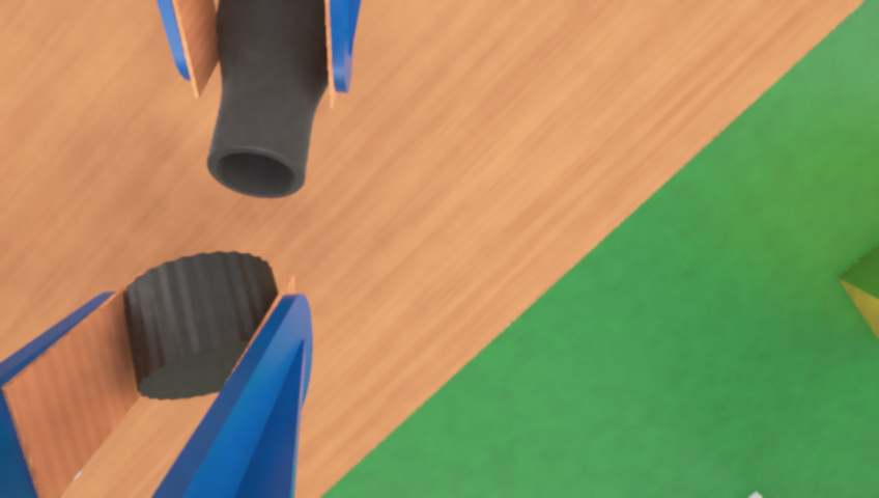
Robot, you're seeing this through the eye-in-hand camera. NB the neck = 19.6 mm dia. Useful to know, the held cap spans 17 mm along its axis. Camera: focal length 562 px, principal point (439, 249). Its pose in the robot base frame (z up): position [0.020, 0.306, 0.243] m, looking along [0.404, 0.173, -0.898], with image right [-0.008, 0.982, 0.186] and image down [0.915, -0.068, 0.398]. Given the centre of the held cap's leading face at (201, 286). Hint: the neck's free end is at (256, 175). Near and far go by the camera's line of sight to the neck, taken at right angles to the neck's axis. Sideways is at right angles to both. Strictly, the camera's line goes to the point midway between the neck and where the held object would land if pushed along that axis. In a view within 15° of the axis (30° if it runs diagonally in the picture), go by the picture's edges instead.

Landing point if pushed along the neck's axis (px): (225, 172)
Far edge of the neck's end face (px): (251, 197)
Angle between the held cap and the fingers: 48°
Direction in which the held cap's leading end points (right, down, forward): [-0.35, -0.86, 0.38]
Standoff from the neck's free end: 25 mm
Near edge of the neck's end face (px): (262, 149)
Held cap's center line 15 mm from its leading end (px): (218, 361)
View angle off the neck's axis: 59°
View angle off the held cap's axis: 64°

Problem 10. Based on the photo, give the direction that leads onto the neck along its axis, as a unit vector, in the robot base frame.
[-0.65, 0.15, -0.74]

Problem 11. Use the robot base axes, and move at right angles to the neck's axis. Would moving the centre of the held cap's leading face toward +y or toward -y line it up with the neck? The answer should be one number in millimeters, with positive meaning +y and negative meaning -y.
6
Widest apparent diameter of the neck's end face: 100 px
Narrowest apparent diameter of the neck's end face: 49 px
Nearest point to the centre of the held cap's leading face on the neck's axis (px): (235, 288)
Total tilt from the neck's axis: 22°
